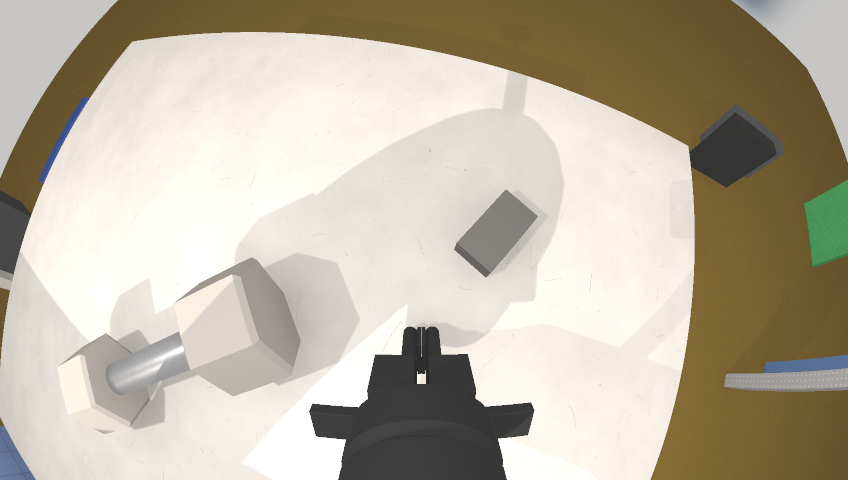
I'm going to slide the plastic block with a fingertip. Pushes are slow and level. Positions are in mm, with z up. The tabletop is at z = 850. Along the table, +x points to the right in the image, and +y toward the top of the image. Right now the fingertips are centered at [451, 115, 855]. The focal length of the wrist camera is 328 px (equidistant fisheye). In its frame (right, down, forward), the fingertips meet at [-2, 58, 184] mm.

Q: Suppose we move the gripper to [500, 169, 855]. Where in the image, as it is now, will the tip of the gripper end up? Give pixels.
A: [501, 250]

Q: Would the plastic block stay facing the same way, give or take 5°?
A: No

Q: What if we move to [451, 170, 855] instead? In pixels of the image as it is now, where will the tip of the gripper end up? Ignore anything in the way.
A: [421, 249]
